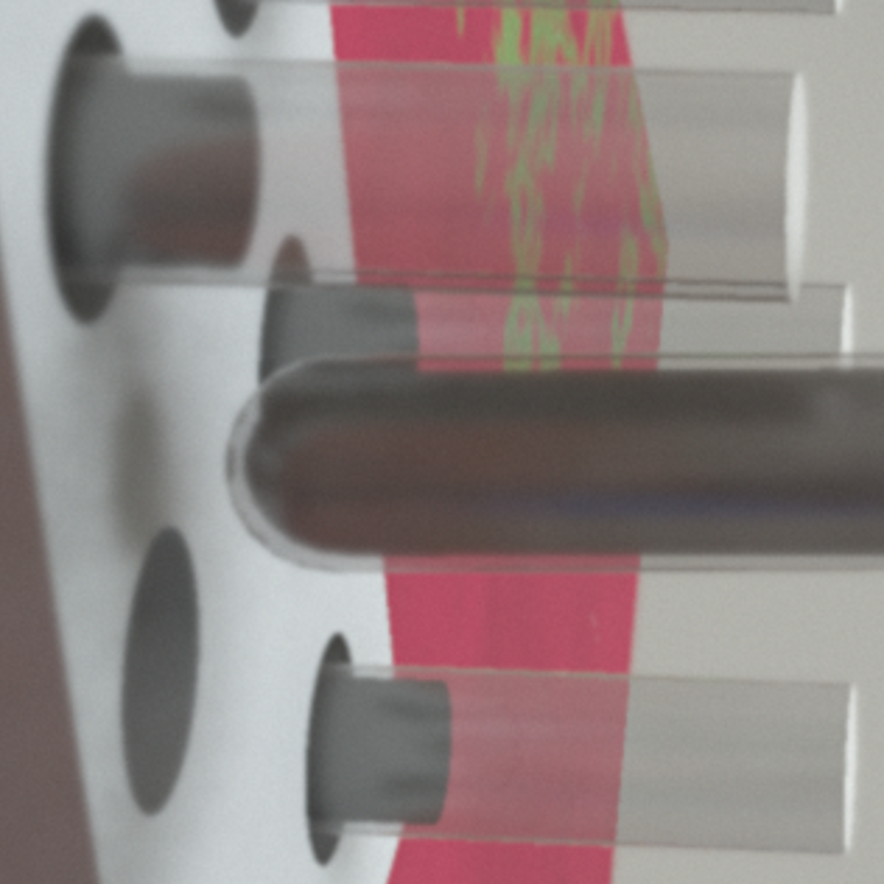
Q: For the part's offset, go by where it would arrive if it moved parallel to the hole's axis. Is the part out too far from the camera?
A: No
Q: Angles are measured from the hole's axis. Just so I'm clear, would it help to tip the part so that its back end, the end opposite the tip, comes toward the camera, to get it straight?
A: Yes
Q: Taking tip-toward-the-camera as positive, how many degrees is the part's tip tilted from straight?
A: 2 degrees
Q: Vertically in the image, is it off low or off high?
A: High
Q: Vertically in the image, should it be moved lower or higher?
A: Lower
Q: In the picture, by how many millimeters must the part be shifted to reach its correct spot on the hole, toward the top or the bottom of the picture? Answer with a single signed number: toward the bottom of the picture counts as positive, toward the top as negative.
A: +9.6 mm
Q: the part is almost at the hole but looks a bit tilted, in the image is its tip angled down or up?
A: its tip is angled down.
